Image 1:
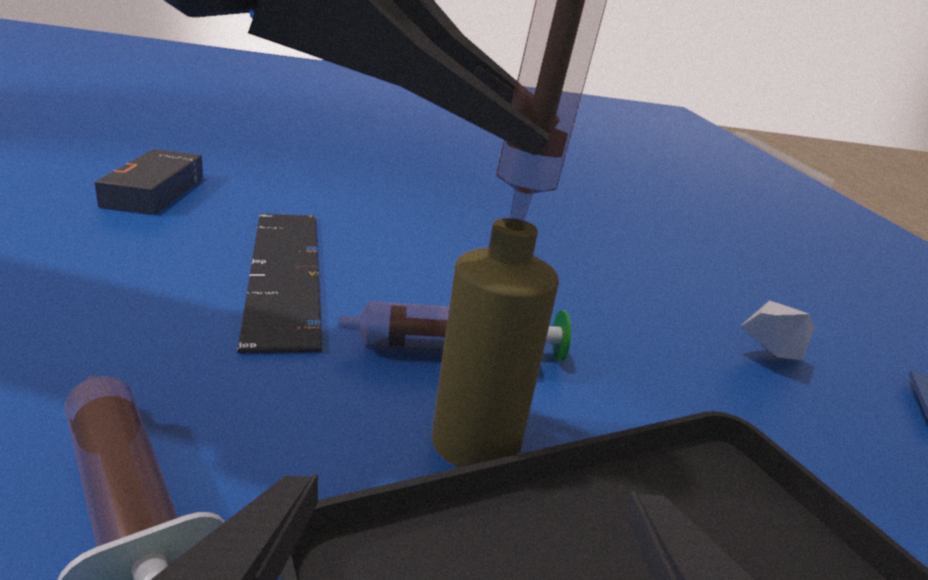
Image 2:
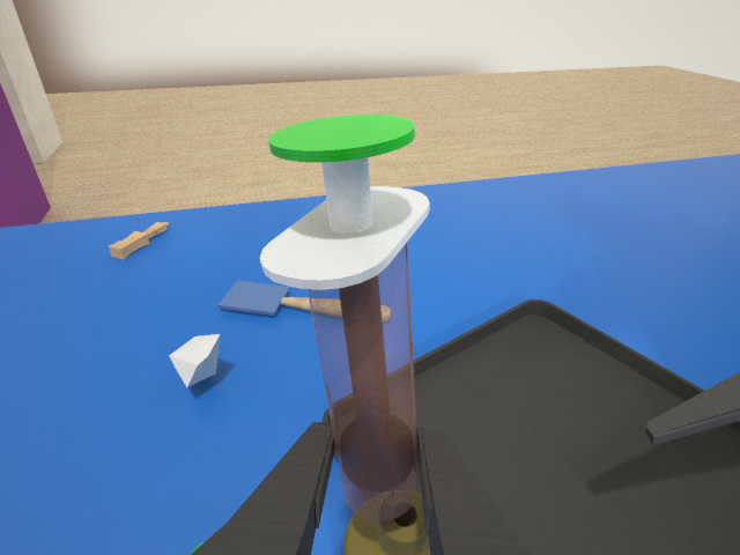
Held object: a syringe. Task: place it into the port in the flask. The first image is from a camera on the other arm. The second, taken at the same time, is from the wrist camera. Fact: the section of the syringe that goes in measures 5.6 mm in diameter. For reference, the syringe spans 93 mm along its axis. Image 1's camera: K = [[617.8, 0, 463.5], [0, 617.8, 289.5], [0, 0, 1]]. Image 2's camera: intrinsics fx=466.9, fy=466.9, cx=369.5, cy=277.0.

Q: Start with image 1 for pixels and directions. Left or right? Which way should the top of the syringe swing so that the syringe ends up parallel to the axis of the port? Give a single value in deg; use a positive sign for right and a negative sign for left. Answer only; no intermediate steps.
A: -3
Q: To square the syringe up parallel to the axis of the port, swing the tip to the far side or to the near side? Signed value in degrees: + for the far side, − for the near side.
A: 5
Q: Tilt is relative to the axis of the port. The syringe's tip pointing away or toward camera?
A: toward
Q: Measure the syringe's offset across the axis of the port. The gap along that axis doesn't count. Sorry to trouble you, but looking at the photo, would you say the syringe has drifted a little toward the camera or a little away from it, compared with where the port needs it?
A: away
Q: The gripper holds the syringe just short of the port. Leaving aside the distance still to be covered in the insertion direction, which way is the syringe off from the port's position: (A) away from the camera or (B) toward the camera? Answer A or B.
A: A
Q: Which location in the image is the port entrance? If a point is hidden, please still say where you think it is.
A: (515, 226)
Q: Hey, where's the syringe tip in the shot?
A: (517, 218)
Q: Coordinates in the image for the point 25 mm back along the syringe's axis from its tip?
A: (538, 132)
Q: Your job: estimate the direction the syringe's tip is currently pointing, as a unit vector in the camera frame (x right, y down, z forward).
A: [-0.20, 0.90, 0.38]
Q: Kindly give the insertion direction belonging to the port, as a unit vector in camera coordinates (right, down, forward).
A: [-0.13, 0.88, 0.46]
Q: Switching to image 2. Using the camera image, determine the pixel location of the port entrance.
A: (404, 514)
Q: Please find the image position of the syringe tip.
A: (384, 513)
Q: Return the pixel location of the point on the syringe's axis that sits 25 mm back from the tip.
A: (376, 444)
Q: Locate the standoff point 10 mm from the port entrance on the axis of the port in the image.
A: (406, 490)
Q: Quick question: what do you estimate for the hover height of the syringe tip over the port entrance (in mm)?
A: 0.6
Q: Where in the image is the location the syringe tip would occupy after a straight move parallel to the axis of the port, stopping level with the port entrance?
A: (384, 515)
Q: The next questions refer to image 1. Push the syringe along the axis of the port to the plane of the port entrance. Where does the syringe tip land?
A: (516, 220)
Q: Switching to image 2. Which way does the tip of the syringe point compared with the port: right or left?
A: Right
